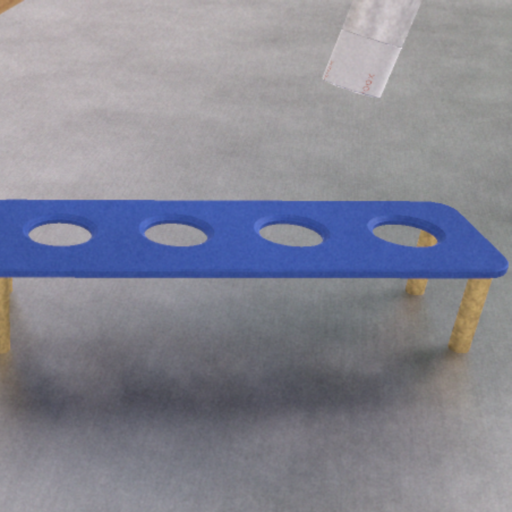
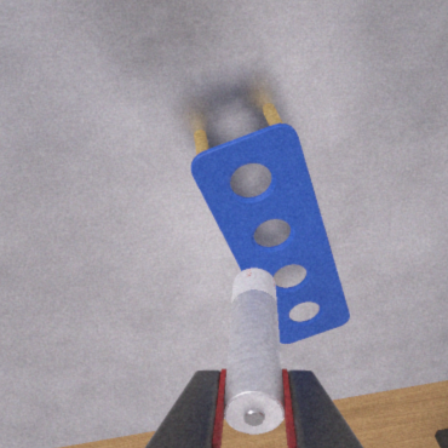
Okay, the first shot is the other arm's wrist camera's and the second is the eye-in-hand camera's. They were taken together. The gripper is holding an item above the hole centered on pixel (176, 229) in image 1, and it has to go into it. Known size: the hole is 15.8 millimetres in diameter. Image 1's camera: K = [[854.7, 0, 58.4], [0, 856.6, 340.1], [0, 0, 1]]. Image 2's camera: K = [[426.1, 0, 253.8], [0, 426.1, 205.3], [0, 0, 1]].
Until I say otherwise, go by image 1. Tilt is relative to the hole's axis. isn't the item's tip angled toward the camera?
yes
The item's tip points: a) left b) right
a
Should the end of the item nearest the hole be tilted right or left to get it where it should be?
right
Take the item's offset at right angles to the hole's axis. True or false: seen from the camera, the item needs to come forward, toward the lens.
True
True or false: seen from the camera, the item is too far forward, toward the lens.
False
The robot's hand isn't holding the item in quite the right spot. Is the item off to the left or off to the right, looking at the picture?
It's off to the right.
